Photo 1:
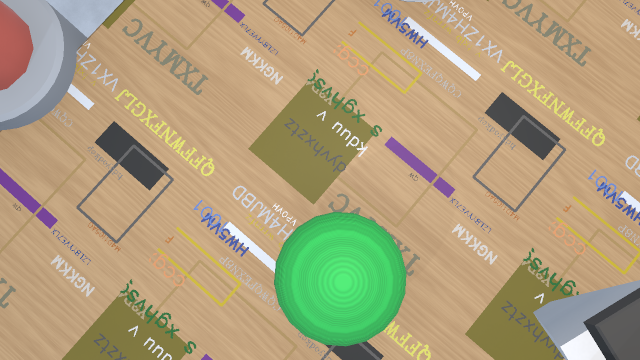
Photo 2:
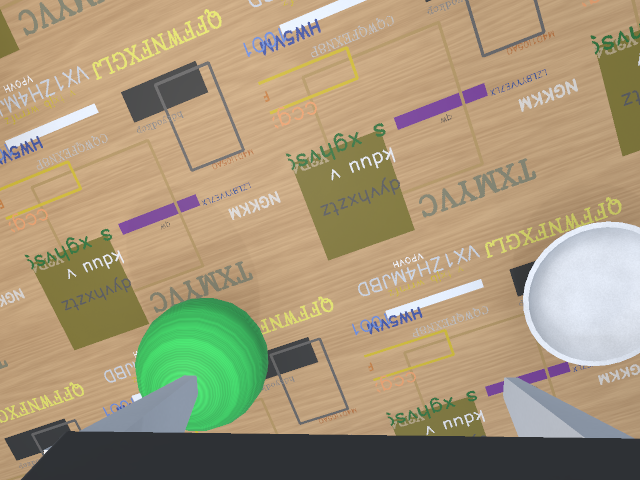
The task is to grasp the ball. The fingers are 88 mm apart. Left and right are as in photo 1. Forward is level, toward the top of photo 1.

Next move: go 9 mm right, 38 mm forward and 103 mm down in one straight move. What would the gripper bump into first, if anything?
Nothing
